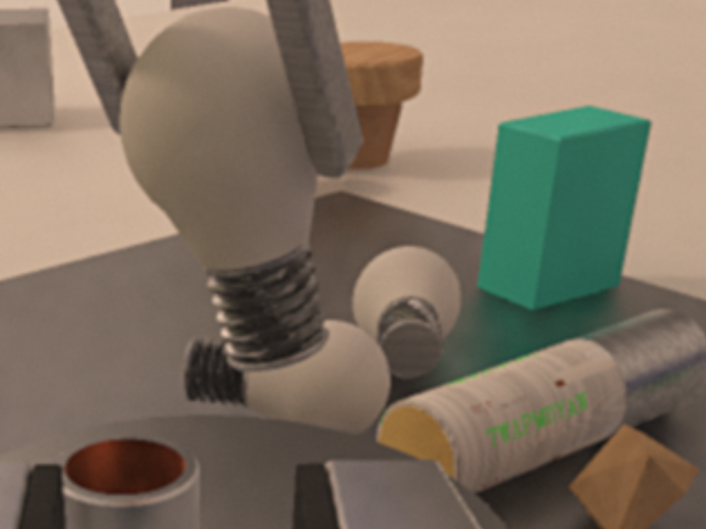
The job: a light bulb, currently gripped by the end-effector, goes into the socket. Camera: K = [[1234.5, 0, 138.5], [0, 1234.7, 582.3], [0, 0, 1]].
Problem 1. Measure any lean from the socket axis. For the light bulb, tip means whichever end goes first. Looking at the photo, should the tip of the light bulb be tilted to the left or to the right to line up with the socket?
To the left.
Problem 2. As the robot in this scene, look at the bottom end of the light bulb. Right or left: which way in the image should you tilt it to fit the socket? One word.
left
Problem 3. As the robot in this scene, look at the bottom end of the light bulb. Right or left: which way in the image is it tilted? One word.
right
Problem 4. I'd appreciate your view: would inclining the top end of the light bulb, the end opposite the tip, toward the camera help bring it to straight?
Yes
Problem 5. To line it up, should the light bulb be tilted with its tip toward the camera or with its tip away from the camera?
Tilt it 2° with its tip away from the camera.
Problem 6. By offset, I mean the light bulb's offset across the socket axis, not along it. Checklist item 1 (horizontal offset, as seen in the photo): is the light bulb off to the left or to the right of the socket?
Right
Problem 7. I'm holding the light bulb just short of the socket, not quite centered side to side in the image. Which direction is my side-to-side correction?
Leftward.
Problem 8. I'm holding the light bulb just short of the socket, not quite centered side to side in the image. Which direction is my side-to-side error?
Rightward.
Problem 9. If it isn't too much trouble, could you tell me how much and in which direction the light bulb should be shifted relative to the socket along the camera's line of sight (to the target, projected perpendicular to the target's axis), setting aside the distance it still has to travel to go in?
12.7 mm toward the camera
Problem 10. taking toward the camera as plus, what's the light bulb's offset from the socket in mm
-12.7 mm
